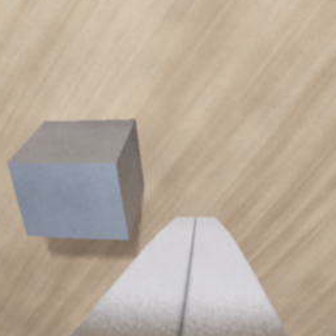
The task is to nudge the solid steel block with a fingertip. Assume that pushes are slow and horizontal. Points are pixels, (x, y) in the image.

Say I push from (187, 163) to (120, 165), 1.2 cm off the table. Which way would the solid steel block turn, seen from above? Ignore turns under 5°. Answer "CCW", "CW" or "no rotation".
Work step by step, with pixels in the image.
In the image, it goes mostly left.
The center of mass is at (81, 176). Projected to the push's height, it's at (88, 164).
The push's line passes through the center of mass.
Pushing left, through the center of mass, slides it with almost no turn.
Answer: no rotation
